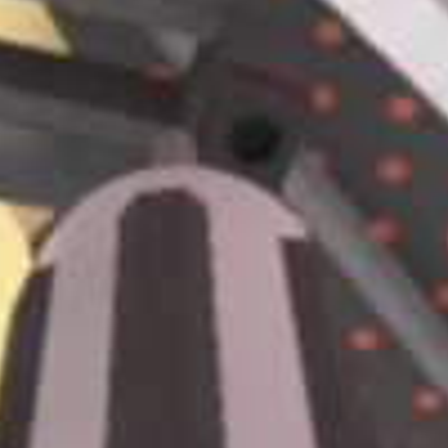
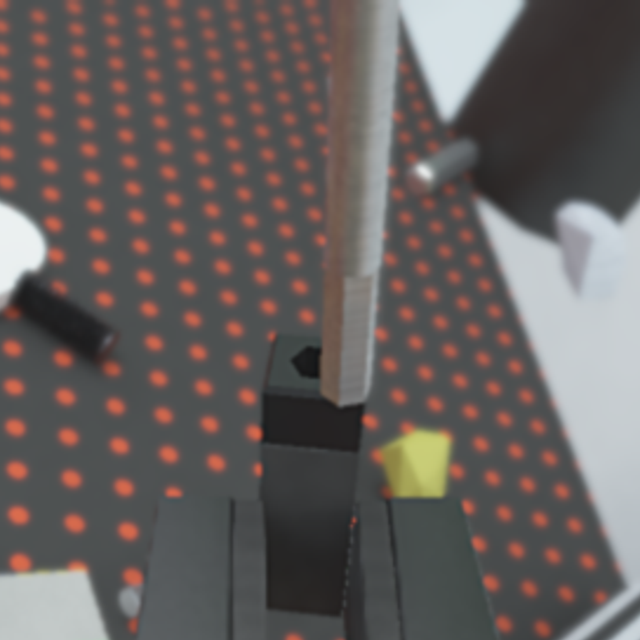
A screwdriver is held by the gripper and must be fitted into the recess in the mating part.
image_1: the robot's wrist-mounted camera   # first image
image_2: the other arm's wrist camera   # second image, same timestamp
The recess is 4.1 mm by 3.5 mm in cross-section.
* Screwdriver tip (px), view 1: (173, 150)
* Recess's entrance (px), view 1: (253, 140)
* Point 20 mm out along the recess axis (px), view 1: (271, 235)
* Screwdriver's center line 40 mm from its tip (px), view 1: (179, 351)
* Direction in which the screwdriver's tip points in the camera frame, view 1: [0.06, -0.41, 0.91]
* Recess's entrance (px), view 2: (318, 362)
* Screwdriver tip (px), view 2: (345, 391)
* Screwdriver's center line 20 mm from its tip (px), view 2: (360, 95)
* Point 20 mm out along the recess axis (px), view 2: (337, 80)
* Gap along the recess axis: 0.20 cm
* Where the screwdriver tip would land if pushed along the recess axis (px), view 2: (343, 414)
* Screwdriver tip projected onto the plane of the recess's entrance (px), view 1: (173, 142)
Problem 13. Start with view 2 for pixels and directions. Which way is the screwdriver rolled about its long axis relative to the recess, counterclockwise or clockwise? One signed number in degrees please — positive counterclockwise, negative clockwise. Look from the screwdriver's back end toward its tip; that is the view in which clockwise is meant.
21
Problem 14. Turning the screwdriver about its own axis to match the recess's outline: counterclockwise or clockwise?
Clockwise
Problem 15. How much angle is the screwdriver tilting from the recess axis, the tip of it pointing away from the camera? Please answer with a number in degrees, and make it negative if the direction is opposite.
1
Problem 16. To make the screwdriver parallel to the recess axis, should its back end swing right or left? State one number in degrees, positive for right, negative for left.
2
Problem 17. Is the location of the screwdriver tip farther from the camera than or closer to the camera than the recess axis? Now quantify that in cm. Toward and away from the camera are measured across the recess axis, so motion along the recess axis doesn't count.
Closer, 0.52 cm
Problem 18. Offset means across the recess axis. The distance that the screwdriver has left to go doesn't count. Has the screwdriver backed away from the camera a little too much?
No
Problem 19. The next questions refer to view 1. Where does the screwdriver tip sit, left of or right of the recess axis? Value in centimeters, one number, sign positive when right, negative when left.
-0.56
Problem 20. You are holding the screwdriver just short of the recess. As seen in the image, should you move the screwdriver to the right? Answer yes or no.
Yes
